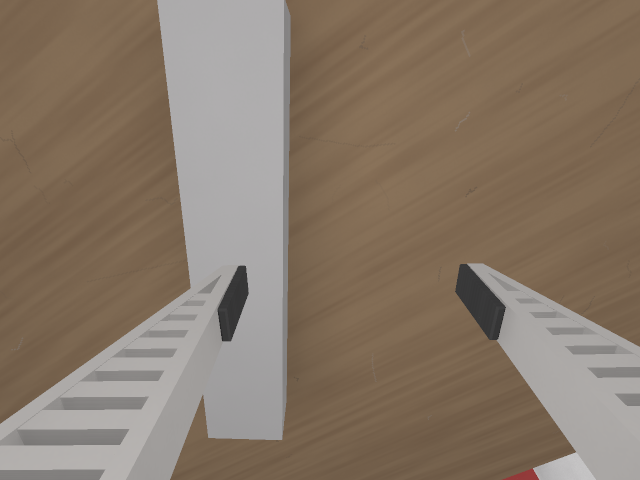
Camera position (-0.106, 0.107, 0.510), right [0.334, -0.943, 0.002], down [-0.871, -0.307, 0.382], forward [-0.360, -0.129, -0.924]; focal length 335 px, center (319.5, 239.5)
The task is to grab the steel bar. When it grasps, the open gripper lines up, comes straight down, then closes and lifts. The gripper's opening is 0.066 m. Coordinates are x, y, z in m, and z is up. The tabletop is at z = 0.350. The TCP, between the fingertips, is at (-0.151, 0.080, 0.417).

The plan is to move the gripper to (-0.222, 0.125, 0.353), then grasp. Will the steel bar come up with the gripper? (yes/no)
no
